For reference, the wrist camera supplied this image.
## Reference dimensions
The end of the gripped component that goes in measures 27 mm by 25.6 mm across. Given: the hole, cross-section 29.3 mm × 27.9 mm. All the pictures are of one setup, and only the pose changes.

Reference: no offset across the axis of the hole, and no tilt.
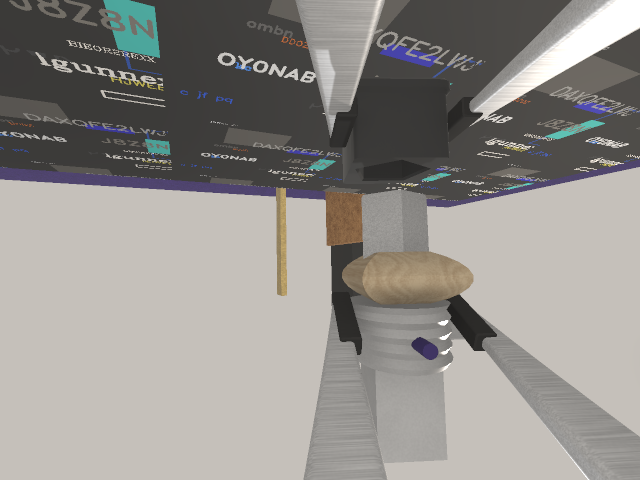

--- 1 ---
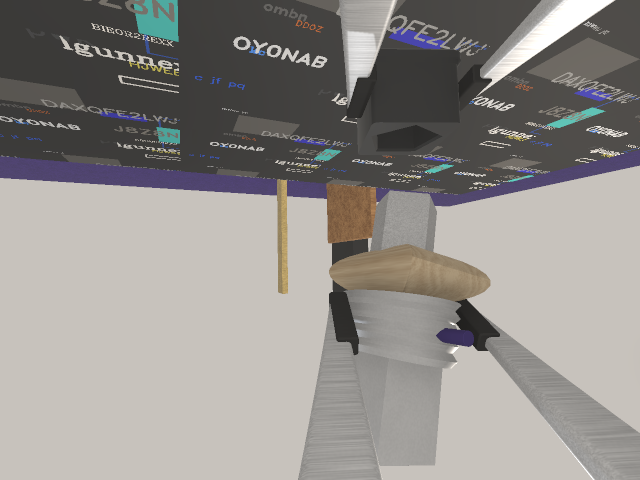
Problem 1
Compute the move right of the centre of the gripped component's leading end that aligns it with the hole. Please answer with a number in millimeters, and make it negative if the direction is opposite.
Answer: -0.5
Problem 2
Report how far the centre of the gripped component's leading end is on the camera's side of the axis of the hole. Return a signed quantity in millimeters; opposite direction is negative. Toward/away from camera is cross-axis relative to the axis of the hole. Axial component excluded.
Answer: +0.8
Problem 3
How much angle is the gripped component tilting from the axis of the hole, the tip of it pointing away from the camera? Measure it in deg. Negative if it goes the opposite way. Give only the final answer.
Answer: +12
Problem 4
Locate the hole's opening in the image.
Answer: [403, 140]
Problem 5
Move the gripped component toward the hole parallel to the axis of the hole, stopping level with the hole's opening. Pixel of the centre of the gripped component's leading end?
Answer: [404, 140]

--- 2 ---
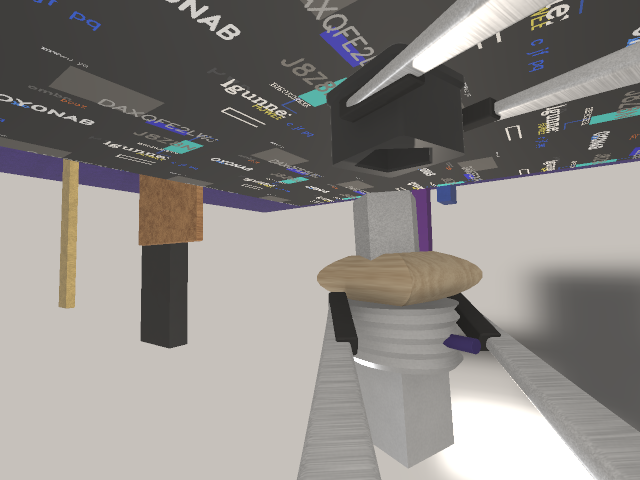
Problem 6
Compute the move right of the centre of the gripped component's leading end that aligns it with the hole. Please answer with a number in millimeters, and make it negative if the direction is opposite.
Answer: +4.9
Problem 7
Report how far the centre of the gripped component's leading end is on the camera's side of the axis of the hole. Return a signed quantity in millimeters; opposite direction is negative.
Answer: -9.7
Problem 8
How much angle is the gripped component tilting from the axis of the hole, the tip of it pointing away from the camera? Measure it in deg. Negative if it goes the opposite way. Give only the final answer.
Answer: -1
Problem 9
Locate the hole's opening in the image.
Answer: [395, 160]
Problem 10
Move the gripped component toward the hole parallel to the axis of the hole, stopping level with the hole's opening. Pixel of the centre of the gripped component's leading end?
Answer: [383, 168]

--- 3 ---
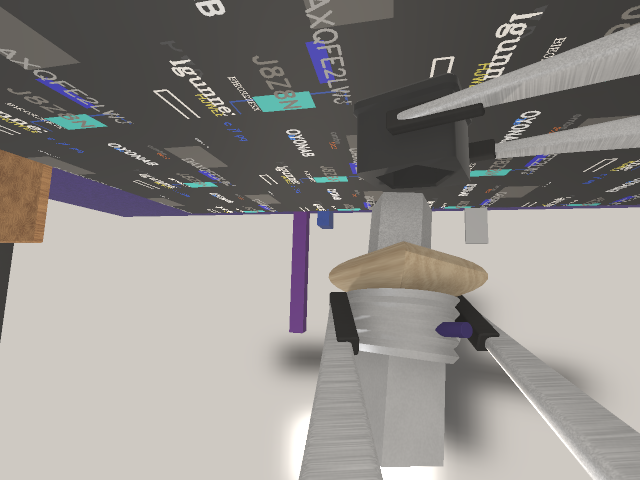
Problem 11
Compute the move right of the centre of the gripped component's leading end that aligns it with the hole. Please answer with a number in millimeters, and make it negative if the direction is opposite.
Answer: +5.7
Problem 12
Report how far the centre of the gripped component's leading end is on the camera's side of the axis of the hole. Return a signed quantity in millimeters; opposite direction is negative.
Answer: -11.3
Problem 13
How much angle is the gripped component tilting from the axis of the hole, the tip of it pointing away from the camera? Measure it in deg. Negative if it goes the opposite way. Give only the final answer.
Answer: +11
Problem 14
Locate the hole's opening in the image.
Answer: [415, 178]
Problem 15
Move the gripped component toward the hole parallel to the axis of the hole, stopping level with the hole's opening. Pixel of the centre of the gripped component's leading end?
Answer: [401, 187]

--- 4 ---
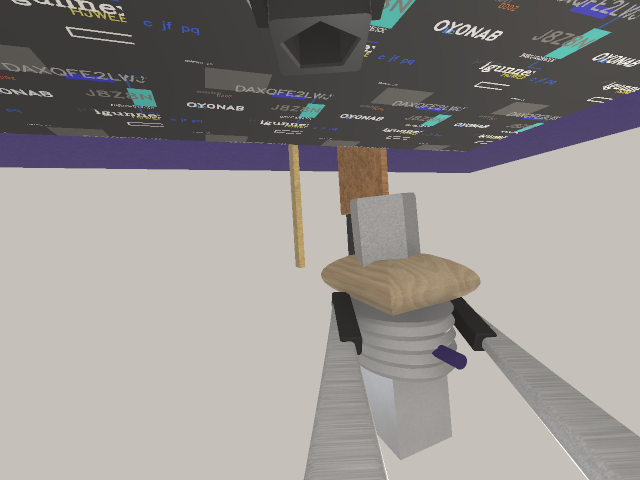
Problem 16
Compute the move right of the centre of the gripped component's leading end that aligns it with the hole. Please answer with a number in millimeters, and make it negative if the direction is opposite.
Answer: -20.4
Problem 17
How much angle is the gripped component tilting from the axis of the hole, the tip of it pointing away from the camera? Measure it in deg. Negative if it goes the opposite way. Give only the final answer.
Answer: -6
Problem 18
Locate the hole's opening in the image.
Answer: [320, 49]
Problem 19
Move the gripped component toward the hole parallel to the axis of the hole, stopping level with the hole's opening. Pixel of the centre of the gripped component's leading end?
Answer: [371, 45]

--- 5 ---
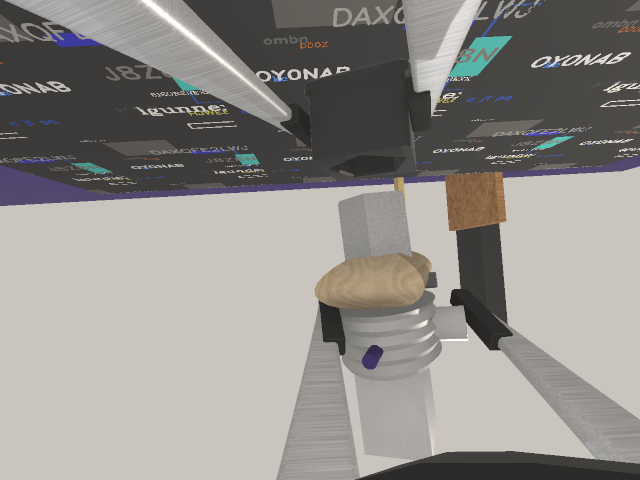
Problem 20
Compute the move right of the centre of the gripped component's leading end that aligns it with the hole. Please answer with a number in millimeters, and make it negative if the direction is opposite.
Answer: -0.5
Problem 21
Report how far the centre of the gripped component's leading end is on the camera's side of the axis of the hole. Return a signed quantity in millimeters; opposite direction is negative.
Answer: -2.4
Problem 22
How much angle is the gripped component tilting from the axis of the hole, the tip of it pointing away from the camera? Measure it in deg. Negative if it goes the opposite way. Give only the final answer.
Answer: -3
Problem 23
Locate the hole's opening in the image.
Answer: [368, 166]
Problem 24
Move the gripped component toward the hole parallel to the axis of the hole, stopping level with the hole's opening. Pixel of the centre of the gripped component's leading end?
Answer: [369, 168]

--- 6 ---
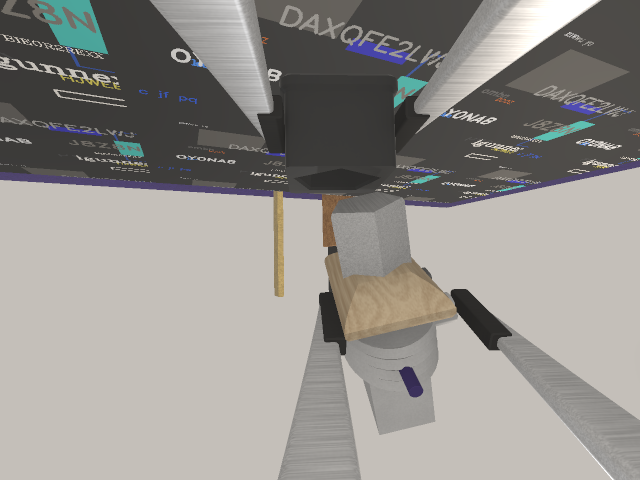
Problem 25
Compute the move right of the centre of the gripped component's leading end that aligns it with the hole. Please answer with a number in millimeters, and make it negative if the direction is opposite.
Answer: -10.2
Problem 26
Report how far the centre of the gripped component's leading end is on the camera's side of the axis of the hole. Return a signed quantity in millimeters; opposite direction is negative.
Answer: +1.7
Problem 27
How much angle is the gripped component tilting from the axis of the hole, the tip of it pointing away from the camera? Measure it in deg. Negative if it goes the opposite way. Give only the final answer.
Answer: -27
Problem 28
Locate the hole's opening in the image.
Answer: [336, 181]
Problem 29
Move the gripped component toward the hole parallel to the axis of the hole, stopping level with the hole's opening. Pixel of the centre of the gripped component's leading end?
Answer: [363, 179]

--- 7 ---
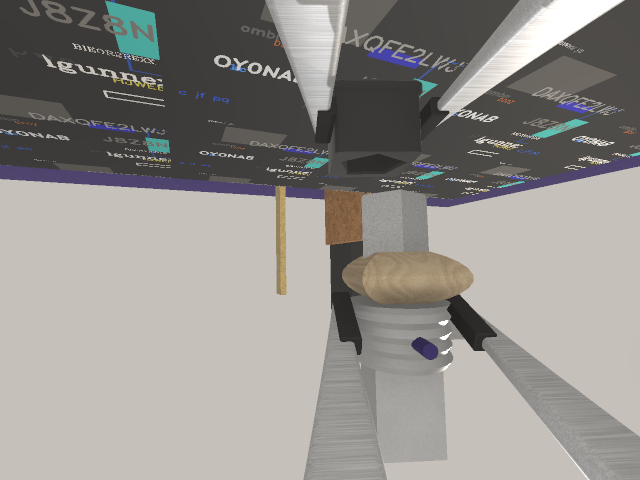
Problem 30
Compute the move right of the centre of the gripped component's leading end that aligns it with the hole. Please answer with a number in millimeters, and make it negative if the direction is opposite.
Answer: -8.6
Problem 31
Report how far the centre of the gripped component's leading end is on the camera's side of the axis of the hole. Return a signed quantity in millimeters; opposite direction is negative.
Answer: +10.8
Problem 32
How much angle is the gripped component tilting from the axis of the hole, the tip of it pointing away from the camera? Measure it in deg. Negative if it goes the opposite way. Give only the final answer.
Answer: 0
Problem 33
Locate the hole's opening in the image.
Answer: [370, 166]
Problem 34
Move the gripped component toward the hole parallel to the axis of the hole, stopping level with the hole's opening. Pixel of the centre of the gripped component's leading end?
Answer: [389, 157]
